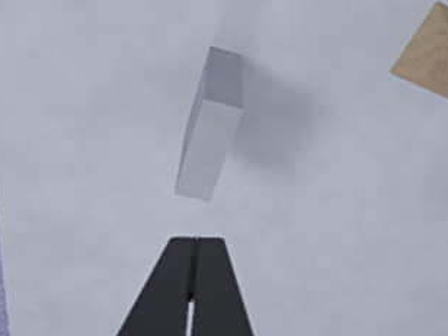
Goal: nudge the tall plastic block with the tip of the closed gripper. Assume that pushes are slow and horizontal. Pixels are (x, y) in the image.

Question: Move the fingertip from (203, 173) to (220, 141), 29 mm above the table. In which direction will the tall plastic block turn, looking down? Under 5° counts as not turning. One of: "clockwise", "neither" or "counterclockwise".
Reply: counterclockwise
